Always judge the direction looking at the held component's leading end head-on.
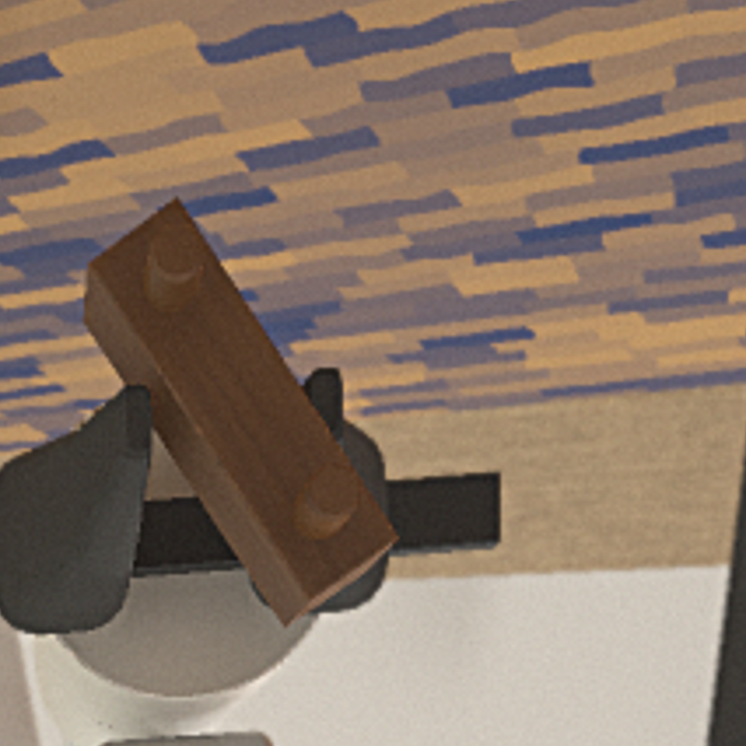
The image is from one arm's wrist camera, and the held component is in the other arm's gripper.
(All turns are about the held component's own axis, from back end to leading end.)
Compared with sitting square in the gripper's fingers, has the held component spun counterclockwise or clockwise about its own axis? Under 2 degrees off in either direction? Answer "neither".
Counterclockwise

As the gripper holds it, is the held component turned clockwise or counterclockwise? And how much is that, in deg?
Counterclockwise, 30.9 degrees
